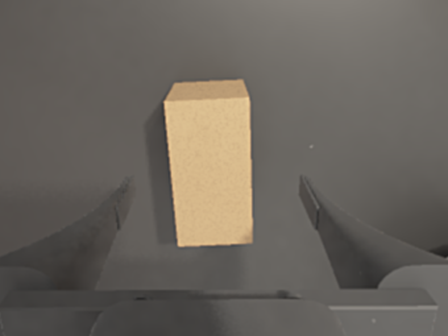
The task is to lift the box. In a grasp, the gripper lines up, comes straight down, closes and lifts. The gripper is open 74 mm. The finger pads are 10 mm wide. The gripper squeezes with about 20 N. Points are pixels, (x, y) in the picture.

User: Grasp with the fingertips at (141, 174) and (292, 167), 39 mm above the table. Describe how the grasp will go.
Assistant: It's held firmly, and lifts cleanly.
